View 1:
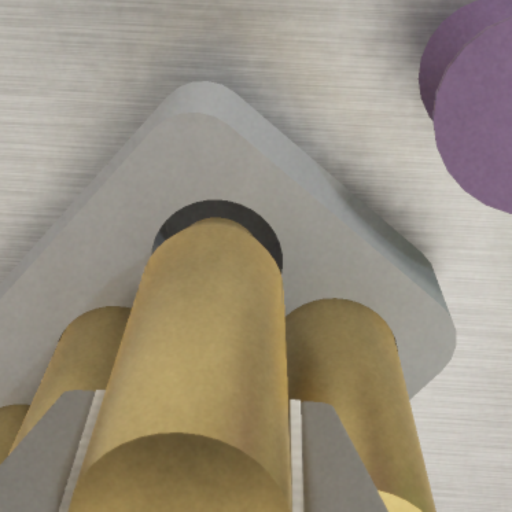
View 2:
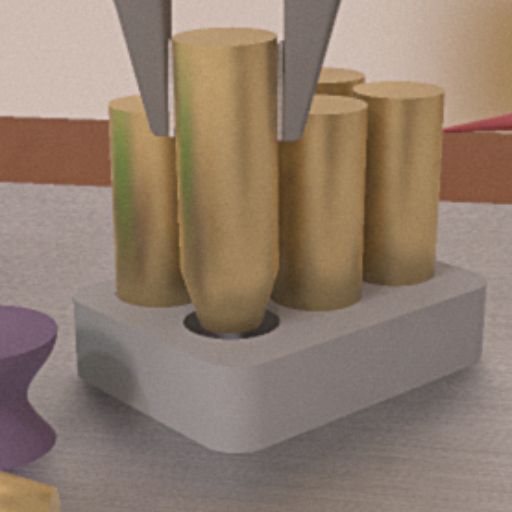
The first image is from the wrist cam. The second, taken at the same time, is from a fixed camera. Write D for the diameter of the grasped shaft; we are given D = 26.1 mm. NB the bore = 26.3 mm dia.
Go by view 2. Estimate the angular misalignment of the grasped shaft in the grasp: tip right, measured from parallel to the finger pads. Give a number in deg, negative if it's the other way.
1
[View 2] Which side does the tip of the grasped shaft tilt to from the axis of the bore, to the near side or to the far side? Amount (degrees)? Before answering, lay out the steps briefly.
Tip at (231, 321)
50 mm back along its center line: (226, 140)
If it were straight, that would be at (229, 139)
The difference has a component of 1.3 px to the near side
At about 0.9 px/mm, that's 1.3 / 0.9 = 1.4 mm
Its back end leans asin(1.4 / 50) = 2° that way, so its tip points to the far side
=> Far side, 2°
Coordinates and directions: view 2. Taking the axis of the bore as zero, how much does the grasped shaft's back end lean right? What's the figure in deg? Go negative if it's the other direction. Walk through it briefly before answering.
Tip at (231, 321)
50 mm back along its center line: (226, 140)
If it were straight, that would be at (229, 139)
The difference has a component of 2.7 px left
At about 3.92 px/mm, that's 2.7 / 3.92 = 0.7 mm
Its back end leans asin(0.7 / 50) = 1° that way, so its tip points right
=> -1
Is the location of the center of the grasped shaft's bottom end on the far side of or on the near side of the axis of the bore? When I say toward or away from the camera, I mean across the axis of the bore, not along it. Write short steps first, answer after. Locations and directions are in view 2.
View 2: tip at (231, 321), bore at (231, 321)
View 1: tip at (216, 257), bore at (216, 261)
Let g be the gap along the axis, d the offset away from view 2's camera, and s the offset to the right in view 2
s ≈ -0.2 mm
In view 2 it looks 0.0 mm out along the axis: 0.93 g + 0.36 d = 0.0
In view 1 it looks -0.7 mm out along the axis: 0.44 g + 0.86 d + 0.26 s = -0.7
Solving: g = 0.4 mm, d = -0.9 mm
=> Near side
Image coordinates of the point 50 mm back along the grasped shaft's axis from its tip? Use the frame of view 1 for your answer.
(197, 400)
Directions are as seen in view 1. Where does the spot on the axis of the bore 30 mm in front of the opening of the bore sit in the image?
(205, 341)
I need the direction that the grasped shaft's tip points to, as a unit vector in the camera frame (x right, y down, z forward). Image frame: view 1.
[0.04, -0.24, 0.97]
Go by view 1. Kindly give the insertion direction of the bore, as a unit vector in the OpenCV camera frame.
[0.05, -0.27, 0.96]
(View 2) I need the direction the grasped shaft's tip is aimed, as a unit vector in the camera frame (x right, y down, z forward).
[0.02, 0.92, 0.39]
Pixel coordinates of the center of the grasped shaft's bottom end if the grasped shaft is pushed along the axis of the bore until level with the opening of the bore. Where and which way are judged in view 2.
(231, 322)
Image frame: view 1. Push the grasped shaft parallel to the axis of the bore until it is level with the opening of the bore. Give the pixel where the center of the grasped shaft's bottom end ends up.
(217, 256)
